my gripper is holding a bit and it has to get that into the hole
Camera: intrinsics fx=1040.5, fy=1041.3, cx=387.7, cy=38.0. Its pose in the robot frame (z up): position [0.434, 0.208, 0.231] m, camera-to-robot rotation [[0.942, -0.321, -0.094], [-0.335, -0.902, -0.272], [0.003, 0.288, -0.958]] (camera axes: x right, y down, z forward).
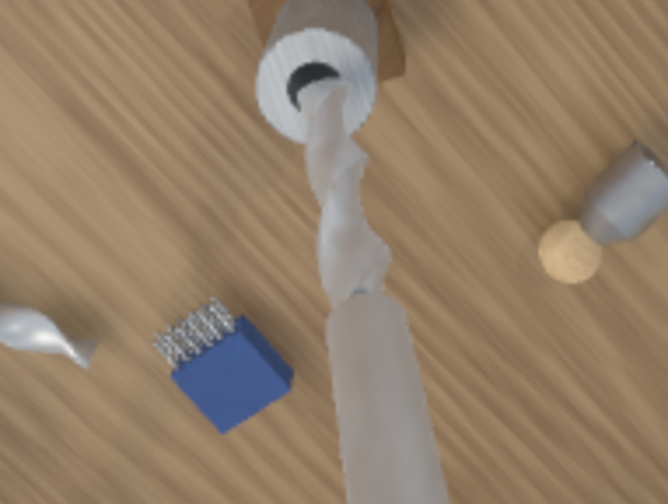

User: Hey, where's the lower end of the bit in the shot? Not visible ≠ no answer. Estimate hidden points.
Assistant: (324, 90)

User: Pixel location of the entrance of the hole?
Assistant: (315, 89)

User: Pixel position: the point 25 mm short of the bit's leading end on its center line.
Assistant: (337, 161)

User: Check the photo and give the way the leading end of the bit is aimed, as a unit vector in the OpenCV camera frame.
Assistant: [-0.14, -0.41, 0.90]

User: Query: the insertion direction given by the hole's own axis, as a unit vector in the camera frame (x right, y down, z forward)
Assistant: [0.00, -0.29, 0.96]

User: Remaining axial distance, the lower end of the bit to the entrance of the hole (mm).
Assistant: 1.0 mm

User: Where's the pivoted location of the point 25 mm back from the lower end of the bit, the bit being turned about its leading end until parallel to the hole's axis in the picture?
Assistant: (315, 143)

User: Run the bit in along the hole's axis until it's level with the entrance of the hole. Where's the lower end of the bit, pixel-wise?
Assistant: (325, 89)

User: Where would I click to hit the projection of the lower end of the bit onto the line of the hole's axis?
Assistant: (315, 91)

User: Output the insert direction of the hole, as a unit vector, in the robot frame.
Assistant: [0.00, 0.00, -1.00]

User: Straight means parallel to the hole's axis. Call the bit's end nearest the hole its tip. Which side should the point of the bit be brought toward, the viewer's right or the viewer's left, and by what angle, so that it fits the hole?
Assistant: The viewer's right, 9°

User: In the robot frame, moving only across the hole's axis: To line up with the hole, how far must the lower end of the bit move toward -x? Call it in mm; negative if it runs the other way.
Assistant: 1.6

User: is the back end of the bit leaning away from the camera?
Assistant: yes

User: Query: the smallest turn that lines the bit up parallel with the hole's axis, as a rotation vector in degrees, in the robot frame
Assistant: [-10, -5, 0]

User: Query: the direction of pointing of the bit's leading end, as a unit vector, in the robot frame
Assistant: [-0.08, 0.17, -0.98]
